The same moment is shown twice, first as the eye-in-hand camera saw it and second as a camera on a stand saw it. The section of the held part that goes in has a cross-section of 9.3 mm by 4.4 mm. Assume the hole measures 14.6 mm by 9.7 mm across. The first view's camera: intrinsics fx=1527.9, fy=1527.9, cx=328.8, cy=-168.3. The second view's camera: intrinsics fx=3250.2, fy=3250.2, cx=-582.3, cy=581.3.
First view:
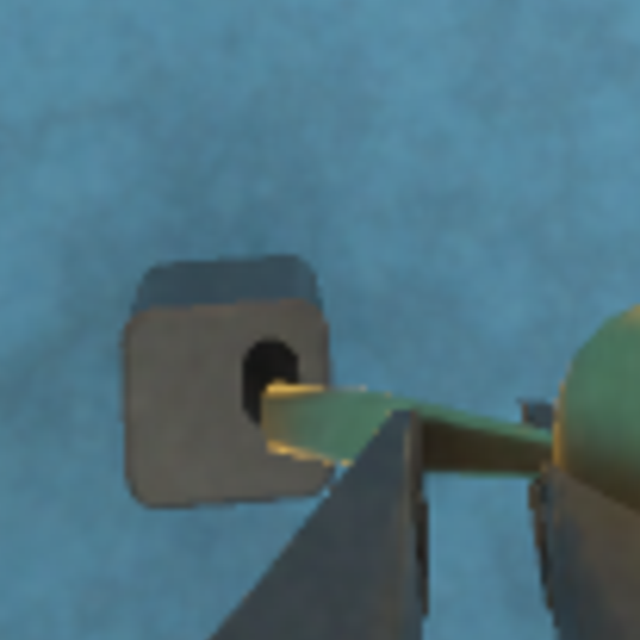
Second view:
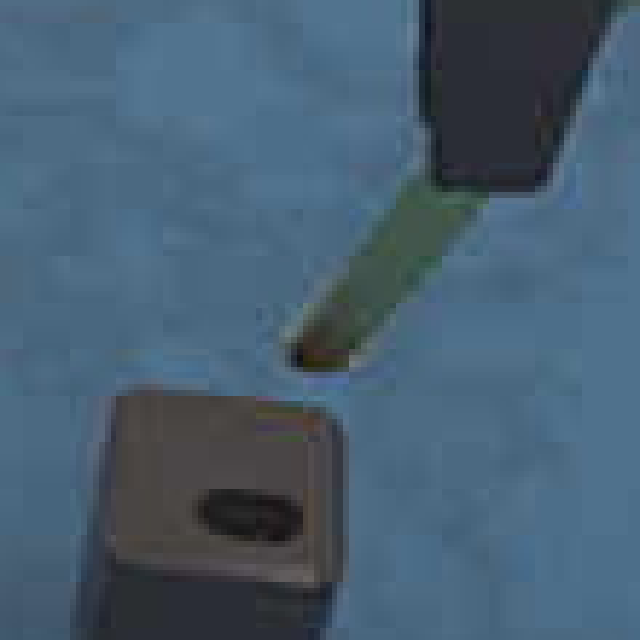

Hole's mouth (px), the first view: [271, 384]
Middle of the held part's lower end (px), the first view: [270, 415]
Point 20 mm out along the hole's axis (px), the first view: [273, 418]
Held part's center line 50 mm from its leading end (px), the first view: [405, 435]
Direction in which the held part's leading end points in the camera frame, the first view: [-0.35, 0.29, 0.89]
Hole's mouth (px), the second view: [250, 515]
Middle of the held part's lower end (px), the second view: [308, 364]
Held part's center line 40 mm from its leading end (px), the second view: [429, 216]
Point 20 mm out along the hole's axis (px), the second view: [275, 410]
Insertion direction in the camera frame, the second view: [0.02, 0.67, 0.74]
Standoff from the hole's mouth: 28.5 mm
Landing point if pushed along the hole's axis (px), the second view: [269, 514]
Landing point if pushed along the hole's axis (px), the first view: [267, 367]

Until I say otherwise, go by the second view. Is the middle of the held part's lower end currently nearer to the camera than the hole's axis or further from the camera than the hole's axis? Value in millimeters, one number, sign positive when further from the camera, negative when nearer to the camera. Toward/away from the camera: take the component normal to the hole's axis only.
0.9

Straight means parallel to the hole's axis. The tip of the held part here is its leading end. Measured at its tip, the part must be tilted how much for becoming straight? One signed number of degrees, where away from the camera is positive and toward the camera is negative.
-17°

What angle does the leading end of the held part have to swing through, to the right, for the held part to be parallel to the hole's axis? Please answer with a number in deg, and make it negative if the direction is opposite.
13

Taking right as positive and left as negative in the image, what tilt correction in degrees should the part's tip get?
13°
